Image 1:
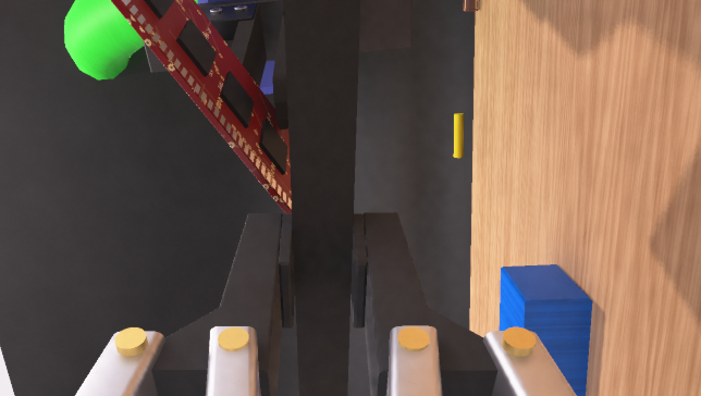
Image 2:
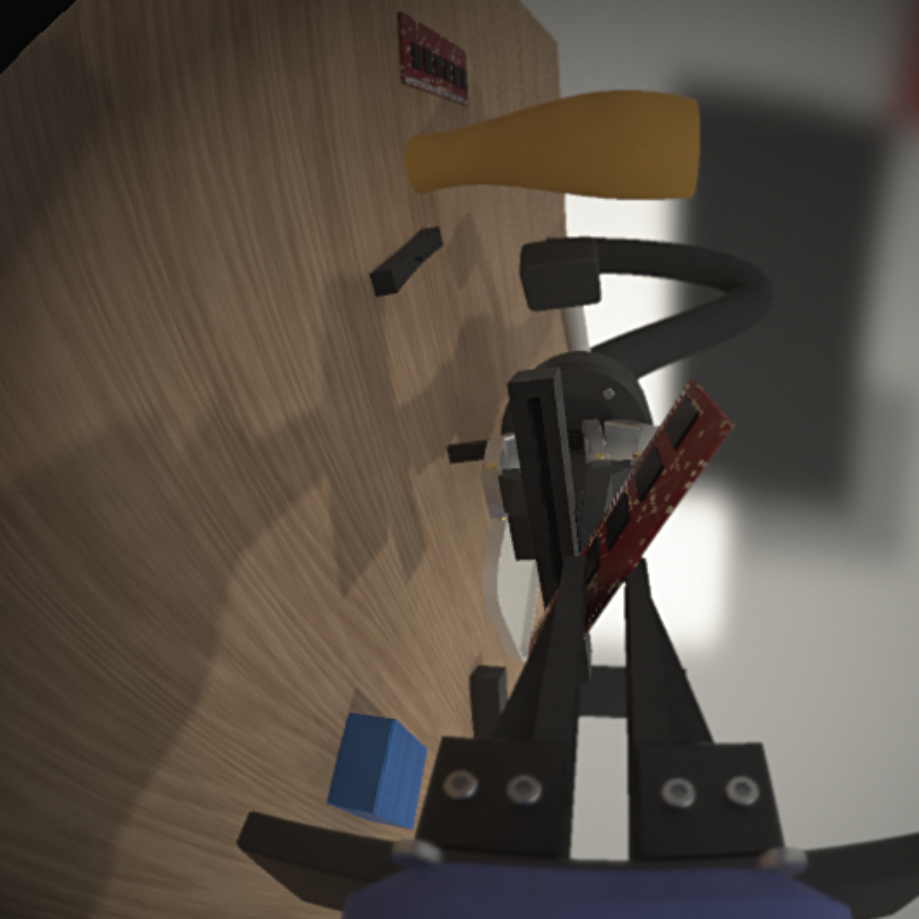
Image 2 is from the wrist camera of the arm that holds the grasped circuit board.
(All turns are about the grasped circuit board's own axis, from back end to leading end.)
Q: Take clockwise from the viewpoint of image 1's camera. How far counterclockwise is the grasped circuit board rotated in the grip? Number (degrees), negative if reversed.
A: 28
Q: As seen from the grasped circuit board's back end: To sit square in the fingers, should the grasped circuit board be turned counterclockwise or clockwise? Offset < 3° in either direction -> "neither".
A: counterclockwise
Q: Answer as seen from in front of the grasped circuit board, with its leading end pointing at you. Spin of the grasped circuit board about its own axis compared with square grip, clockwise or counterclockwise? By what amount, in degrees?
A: 28° counterclockwise
